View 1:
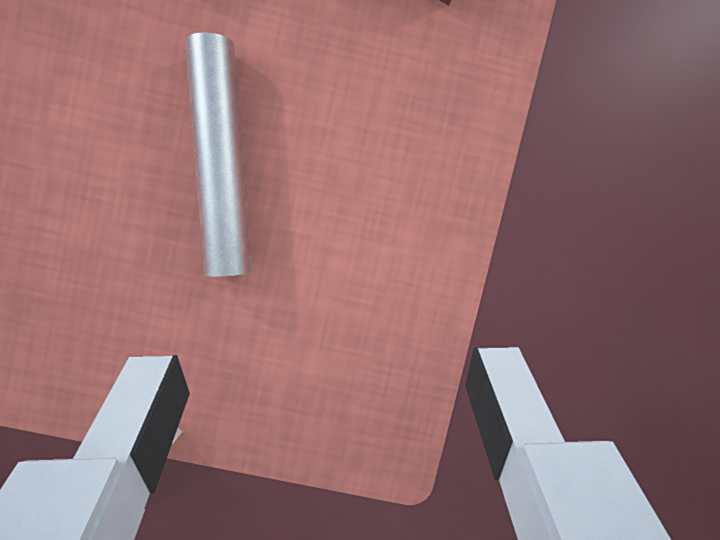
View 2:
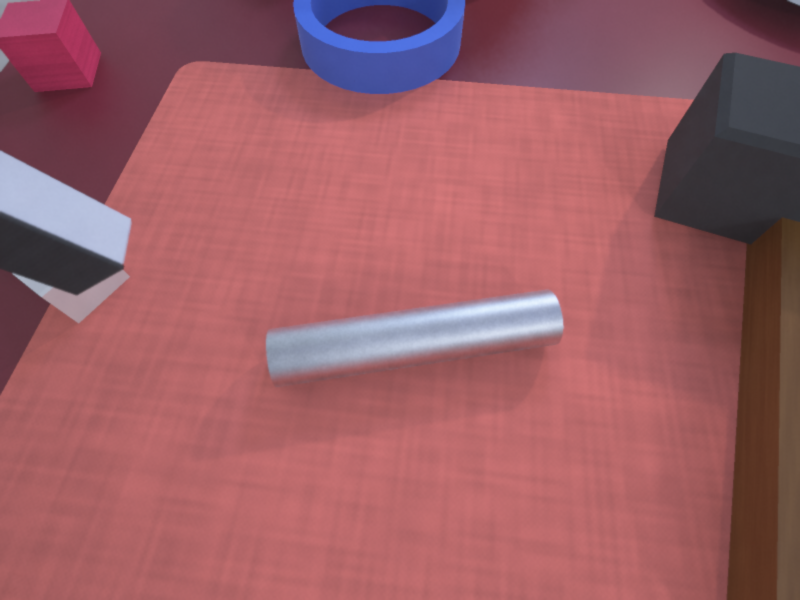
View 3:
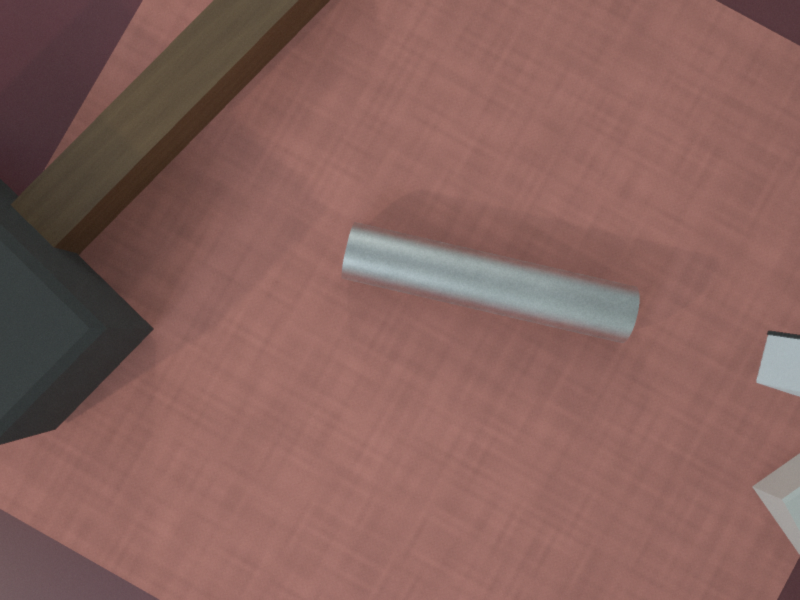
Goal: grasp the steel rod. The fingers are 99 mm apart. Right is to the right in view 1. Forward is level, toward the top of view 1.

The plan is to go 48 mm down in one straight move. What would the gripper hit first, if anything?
Nothing
